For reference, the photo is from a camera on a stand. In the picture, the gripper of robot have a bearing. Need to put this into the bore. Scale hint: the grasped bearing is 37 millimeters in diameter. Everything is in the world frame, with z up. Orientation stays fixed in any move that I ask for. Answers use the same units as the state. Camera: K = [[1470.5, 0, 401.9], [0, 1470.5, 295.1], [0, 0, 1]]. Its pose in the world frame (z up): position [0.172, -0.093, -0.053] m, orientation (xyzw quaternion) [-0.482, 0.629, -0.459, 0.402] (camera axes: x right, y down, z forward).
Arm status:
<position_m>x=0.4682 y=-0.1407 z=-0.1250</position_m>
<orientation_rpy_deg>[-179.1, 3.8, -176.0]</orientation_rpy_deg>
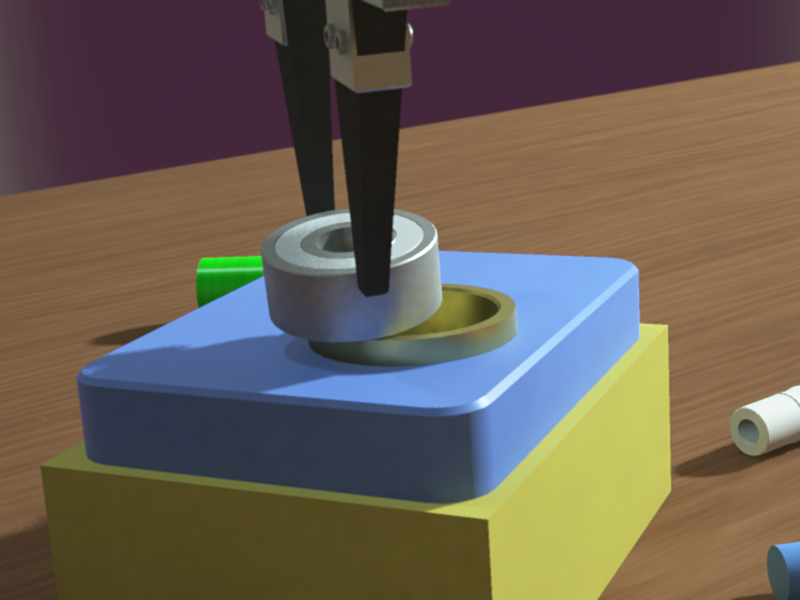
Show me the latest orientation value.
[-179.1, 3.8, -176.0]
